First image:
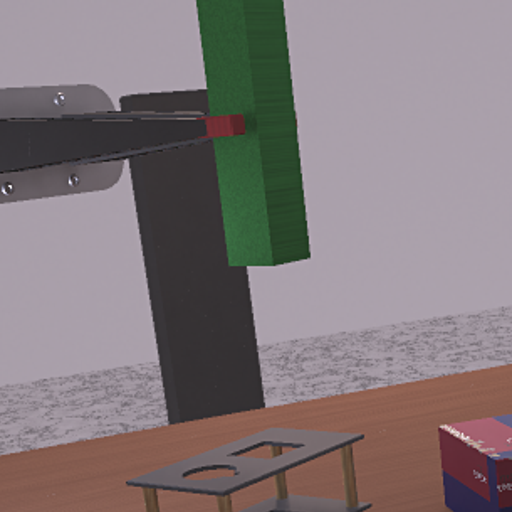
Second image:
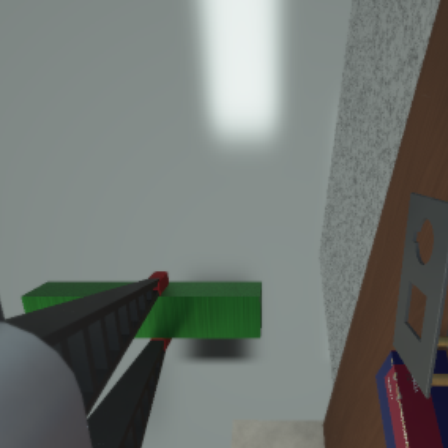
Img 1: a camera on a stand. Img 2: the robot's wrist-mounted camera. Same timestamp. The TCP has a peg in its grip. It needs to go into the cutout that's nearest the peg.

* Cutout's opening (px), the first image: (267, 449)
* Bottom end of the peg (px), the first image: (270, 262)
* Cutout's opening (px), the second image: (414, 310)
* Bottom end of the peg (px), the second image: (261, 309)
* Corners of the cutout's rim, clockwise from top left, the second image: (409, 280), (426, 296), (420, 342), (404, 322)
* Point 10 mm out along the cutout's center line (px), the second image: (393, 310)
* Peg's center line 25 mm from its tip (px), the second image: (210, 309)
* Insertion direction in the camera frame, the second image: [1.00, 0.00, -0.01]
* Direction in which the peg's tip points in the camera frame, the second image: [1.00, 0.00, -0.02]
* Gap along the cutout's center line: 71.7 mm
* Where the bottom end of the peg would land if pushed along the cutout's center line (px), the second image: (406, 309)
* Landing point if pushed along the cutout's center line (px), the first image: (293, 449)
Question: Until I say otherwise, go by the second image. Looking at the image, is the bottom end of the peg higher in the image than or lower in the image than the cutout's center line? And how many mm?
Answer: Higher, 0.6 mm
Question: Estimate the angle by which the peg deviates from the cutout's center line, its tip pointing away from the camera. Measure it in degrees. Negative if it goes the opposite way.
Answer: -0.6
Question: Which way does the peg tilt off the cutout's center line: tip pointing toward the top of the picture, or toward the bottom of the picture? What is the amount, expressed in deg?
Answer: 0.0°
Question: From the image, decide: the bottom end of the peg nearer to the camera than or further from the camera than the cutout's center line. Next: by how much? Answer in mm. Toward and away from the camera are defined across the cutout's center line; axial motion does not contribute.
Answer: Further, 11.0 mm
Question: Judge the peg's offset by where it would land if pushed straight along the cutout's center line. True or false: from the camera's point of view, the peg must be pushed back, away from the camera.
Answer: False
